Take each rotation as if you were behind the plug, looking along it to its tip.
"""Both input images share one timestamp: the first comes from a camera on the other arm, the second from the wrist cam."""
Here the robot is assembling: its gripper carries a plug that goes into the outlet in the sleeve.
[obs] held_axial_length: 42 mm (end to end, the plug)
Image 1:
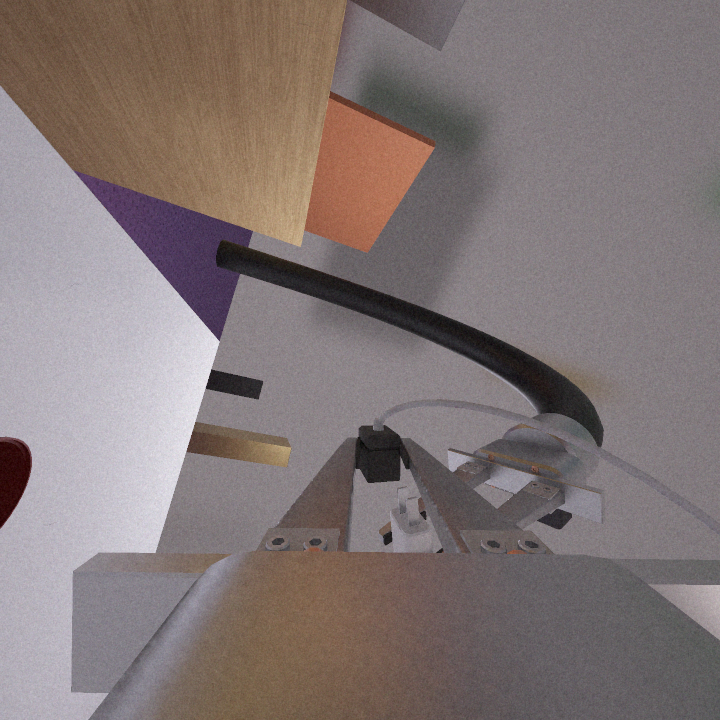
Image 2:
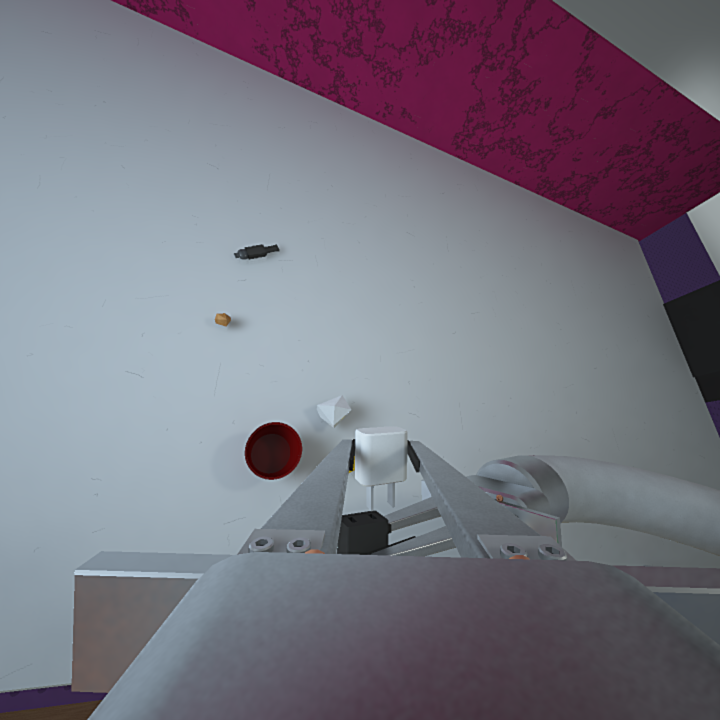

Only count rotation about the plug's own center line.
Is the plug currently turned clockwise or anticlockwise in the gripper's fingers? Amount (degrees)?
22 degrees anticlockwise
